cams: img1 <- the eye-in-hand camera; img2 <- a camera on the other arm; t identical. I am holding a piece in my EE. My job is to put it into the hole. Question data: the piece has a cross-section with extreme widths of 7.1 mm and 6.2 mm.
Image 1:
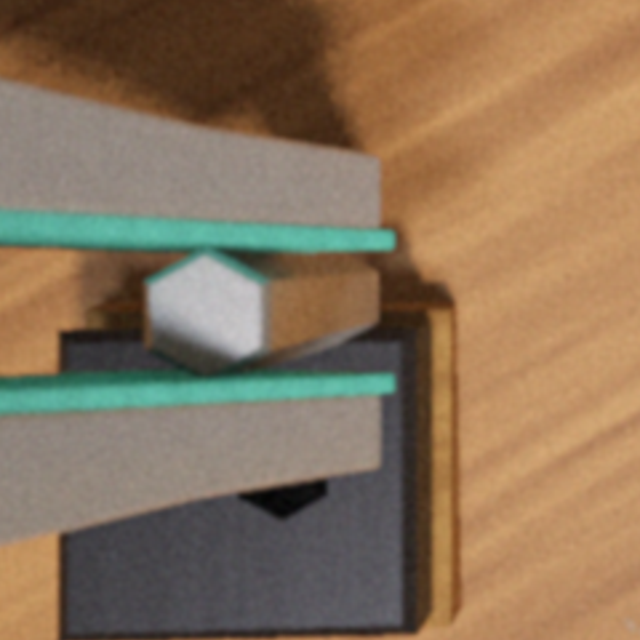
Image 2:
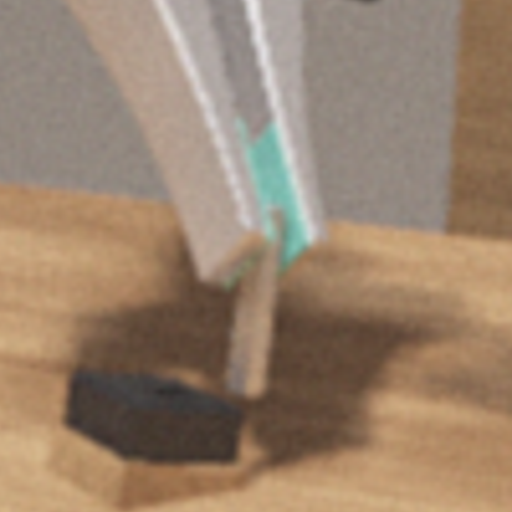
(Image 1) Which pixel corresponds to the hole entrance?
(282, 471)
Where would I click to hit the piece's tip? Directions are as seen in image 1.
(335, 296)
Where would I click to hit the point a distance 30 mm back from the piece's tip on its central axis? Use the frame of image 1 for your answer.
(226, 313)
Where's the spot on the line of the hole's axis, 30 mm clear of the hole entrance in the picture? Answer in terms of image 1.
(158, 527)
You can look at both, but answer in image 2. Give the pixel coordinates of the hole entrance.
(171, 392)
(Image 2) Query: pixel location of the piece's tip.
(244, 393)
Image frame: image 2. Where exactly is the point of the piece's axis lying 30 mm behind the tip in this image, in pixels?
(264, 226)
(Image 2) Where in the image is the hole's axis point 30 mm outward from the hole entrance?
(196, 225)
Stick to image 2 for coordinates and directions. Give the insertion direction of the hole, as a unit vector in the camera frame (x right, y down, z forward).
[-0.17, 0.95, 0.26]
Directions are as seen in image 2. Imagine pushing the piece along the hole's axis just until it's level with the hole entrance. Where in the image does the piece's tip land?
(242, 400)
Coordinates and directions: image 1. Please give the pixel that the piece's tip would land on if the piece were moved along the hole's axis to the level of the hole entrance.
(339, 296)
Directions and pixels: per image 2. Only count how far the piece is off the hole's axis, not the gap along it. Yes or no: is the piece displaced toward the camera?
No
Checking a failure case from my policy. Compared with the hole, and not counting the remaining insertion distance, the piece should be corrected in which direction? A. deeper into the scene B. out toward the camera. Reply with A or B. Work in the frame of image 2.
B
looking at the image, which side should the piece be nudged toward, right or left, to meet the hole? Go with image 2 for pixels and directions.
left
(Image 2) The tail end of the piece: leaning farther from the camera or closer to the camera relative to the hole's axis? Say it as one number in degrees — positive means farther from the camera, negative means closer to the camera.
-1
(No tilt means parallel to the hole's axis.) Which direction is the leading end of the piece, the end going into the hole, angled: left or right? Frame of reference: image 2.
right
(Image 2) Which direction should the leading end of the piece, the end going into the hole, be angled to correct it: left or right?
left
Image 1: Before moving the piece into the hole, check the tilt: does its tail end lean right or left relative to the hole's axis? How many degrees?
0 deg
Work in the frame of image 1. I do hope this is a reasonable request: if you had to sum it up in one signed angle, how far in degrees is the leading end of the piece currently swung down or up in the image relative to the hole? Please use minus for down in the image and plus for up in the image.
+2°
